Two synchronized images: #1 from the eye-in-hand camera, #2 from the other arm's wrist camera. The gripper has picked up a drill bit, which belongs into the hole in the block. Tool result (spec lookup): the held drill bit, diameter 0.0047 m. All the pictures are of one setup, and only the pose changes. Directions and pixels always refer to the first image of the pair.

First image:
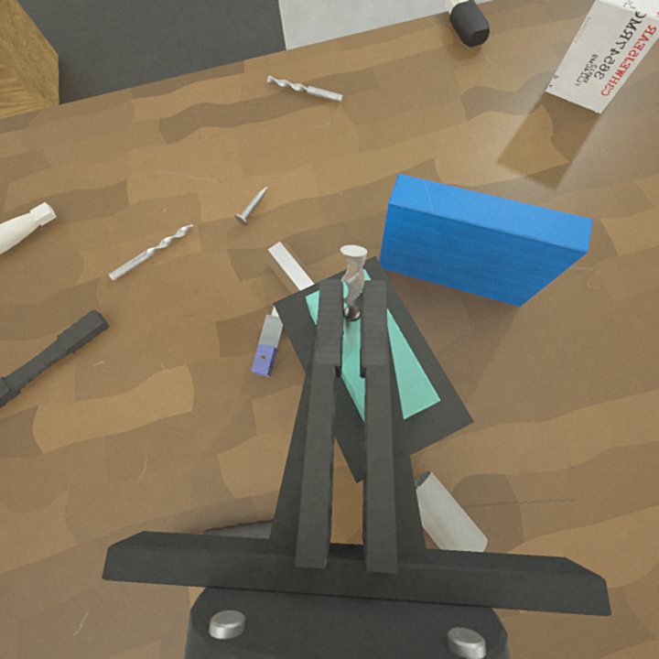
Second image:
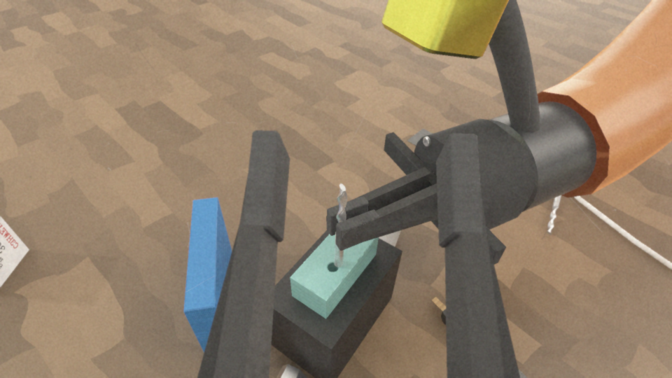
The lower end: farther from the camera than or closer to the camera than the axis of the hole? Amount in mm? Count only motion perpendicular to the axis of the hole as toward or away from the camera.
closer, 3 mm
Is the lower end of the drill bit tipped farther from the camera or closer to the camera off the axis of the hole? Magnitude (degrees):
0 deg
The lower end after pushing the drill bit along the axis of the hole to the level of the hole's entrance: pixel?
(351, 339)
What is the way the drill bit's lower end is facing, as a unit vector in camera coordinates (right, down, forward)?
[0.05, 0.30, 0.95]

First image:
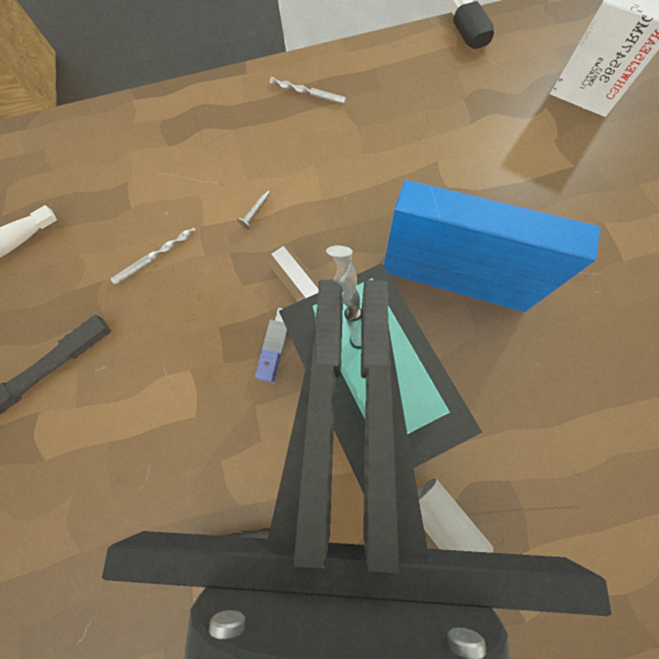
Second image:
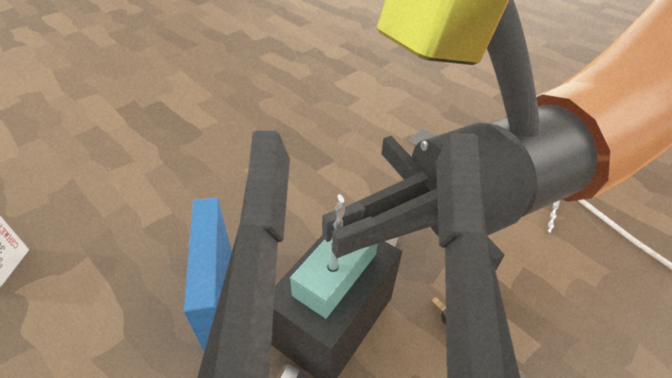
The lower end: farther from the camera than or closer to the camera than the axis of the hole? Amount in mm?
0 mm
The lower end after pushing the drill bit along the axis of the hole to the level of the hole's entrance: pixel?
(359, 339)
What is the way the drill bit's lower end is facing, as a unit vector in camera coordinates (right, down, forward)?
[0.14, 0.30, 0.94]
